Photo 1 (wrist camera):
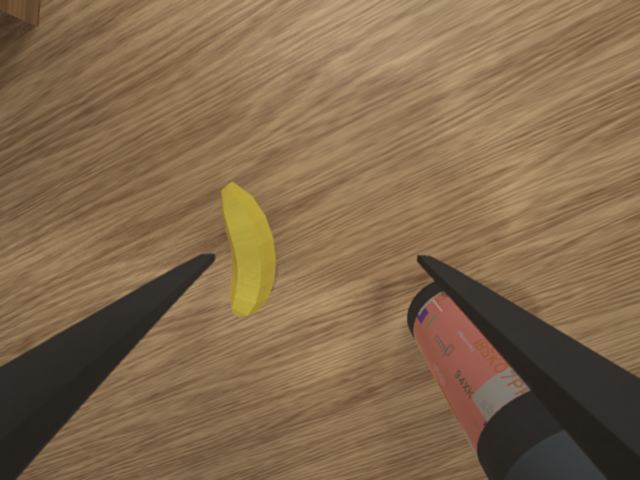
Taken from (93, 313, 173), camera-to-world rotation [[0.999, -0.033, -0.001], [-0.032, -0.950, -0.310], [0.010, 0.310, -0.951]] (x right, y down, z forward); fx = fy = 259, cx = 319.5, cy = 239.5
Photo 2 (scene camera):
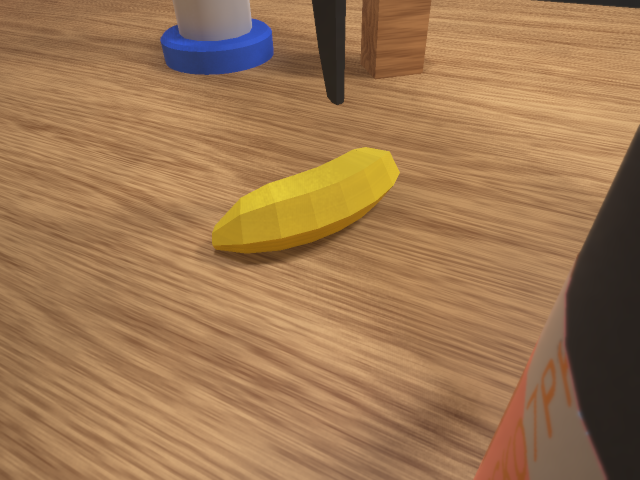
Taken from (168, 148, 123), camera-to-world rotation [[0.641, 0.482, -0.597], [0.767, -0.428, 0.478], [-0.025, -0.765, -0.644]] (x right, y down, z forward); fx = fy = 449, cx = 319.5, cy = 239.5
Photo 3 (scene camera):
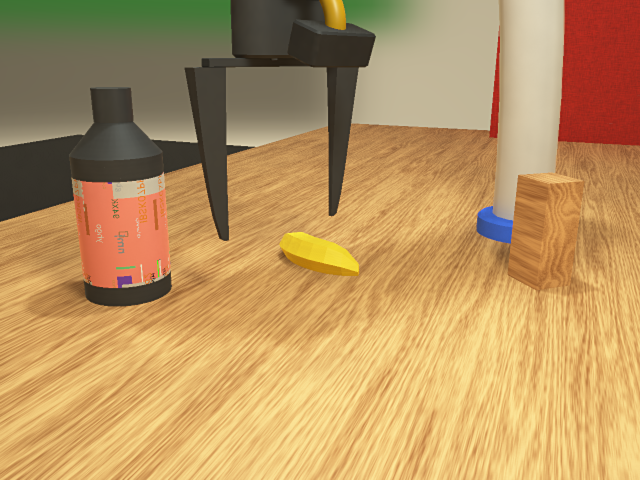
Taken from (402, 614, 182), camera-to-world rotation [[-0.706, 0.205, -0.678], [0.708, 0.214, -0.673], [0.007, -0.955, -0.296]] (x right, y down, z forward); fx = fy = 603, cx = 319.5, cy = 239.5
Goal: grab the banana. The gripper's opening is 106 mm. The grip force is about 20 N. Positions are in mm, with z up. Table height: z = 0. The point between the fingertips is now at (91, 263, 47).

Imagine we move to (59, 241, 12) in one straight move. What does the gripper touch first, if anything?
Nothing

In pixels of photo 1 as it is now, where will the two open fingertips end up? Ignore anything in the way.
(193, 269) and (349, 270)
